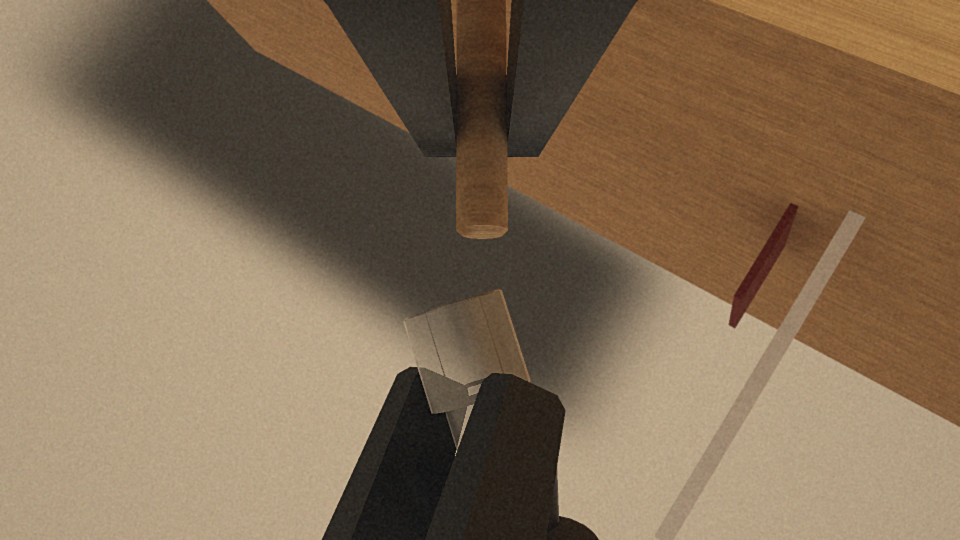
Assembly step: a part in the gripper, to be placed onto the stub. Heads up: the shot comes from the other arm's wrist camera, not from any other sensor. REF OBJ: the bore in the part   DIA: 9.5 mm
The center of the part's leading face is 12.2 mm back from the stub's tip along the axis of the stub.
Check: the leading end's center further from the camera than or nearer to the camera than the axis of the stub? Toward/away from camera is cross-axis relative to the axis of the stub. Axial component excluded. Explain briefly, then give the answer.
Leading end at (452, 304), stub at (482, 235)
Gap along the axis ≈ 12.2 mm
Pushed straight on, it lands at (452, 231)
Its miss has a component of 3.9 px nearer to the camera
Scale that way ≈ 1.12 px/mm
Offset = 3.9 / 1.12 = 3.5 mm
Answer: Nearer
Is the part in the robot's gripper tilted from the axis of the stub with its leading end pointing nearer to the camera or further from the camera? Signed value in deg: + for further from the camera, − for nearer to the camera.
-4
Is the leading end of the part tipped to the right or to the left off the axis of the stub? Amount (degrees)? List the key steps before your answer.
Leading end at (452, 304)
10 mm back along its center line: (470, 362)
If it were straight, that would be at (452, 365)
The difference has a component of 18.4 px to the right
At about 6.15 px/mm, that's 18.4 / 6.15 = 3.0 mm
Its rear end leans asin(3.0 / 10) = 17° that way, so its leading end points to the left
Answer: 17 degrees left
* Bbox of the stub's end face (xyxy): [461, 231, 502, 238]
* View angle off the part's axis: 88 degrees
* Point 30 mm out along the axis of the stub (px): (482, 413)
